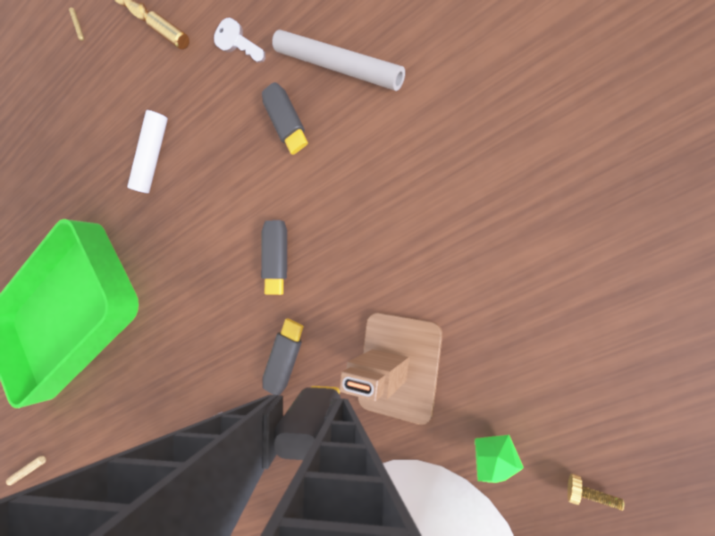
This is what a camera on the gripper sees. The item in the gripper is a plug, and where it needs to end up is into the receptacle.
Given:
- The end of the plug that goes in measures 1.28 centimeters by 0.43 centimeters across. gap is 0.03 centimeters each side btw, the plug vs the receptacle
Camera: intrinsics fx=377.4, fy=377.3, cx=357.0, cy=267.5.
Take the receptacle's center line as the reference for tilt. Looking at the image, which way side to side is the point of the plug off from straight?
Left
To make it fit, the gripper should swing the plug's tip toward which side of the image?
Right
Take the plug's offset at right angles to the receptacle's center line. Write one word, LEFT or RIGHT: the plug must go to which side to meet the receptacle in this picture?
RIGHT
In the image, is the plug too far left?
Yes
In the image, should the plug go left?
No
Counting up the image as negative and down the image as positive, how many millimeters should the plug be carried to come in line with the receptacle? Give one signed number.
+1.5 mm
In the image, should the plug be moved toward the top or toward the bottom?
Bottom
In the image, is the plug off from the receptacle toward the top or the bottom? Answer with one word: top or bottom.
top
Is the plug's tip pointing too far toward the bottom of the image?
No
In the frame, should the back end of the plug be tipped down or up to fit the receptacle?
up
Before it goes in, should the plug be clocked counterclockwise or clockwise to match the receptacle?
clockwise
